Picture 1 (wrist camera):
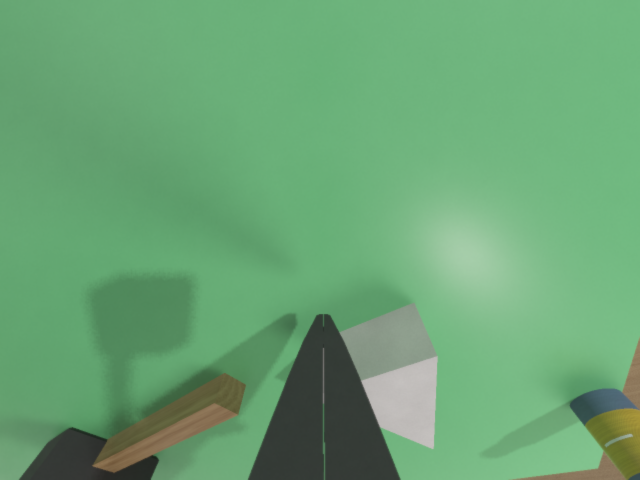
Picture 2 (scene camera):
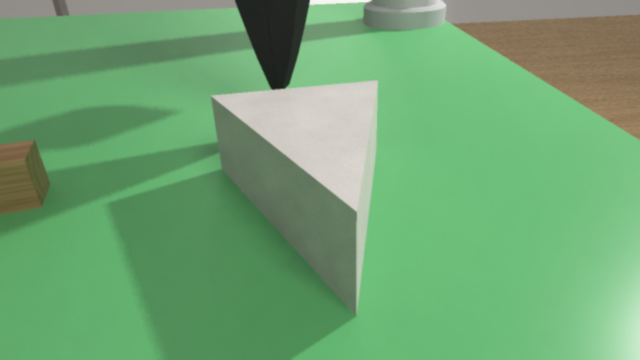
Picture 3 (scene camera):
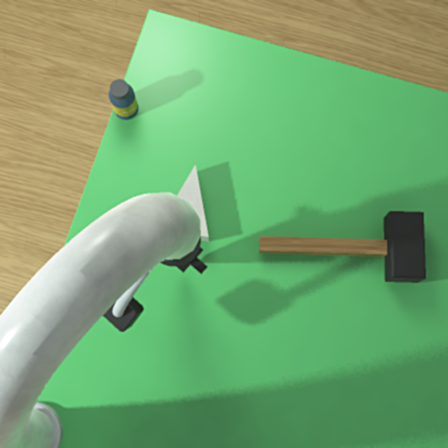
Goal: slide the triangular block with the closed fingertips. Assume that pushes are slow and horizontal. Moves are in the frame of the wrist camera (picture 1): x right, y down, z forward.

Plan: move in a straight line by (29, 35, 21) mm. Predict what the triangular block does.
It slides along with almost no turn.

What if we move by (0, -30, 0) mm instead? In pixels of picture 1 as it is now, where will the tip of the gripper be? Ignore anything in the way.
(323, 260)
